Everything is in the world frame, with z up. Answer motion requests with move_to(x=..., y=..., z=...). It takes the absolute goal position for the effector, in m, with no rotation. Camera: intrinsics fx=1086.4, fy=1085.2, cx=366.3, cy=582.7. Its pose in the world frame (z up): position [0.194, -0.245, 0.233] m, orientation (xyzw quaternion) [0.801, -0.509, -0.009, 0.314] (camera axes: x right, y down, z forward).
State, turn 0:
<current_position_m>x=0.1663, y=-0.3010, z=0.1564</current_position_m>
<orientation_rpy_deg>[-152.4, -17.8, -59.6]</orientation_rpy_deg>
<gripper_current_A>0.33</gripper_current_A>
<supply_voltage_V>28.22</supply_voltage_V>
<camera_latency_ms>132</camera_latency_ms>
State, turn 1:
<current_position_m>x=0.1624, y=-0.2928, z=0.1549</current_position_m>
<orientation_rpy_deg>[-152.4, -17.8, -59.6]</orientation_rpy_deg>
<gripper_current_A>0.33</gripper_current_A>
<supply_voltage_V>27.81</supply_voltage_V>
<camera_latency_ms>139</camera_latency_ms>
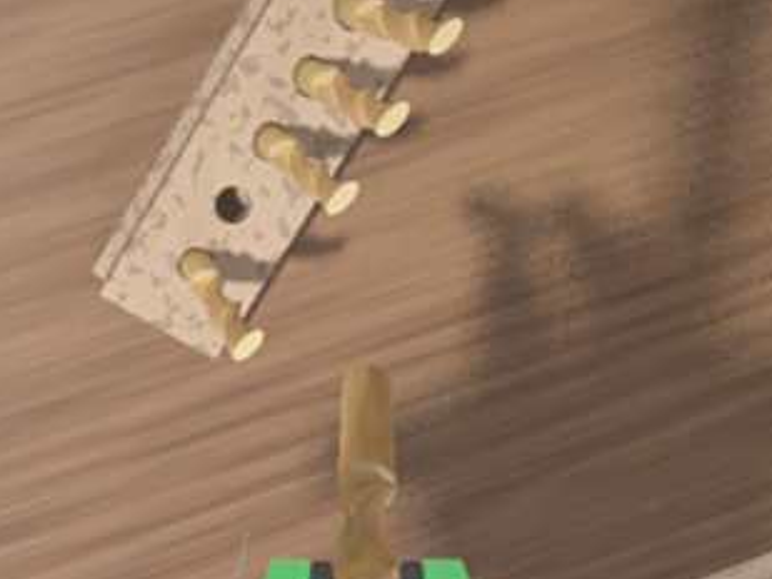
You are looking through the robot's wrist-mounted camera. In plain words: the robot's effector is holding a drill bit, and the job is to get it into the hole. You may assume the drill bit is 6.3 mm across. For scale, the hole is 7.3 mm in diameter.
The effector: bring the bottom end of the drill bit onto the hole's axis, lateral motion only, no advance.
move_to(x=0.1654, y=-0.2923, z=0.1549)
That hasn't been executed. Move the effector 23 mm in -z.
move_to(x=0.1624, y=-0.2928, z=0.1319)
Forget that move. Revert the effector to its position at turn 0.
move_to(x=0.1663, y=-0.3010, z=0.1564)
